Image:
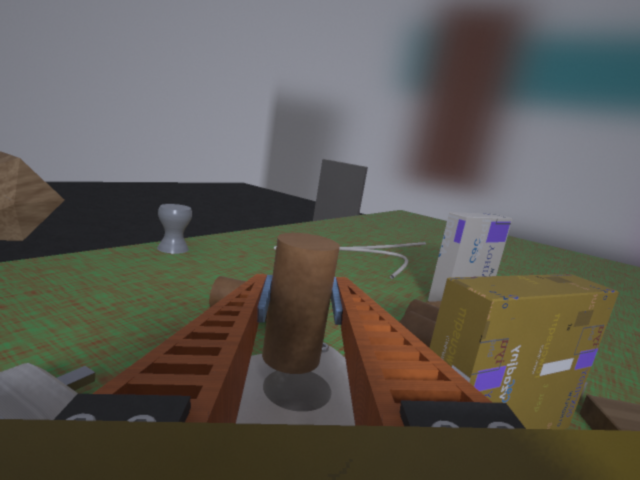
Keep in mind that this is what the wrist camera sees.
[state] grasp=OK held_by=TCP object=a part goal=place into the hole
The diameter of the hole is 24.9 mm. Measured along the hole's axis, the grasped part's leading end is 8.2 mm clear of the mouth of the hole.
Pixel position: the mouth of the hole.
[297, 388]
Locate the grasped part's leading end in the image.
[291, 357]
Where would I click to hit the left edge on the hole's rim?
[263, 382]
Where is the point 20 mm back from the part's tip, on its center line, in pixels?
[298, 307]
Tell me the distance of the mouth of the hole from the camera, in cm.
15.0 cm
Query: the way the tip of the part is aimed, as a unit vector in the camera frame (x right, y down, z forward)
[-0.15, 0.96, 0.25]
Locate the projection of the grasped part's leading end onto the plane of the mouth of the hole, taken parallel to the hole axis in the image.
[288, 376]
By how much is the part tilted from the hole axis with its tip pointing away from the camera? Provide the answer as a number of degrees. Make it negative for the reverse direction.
0
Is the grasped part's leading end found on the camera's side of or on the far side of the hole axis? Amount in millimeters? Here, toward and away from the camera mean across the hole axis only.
6 mm to the far side
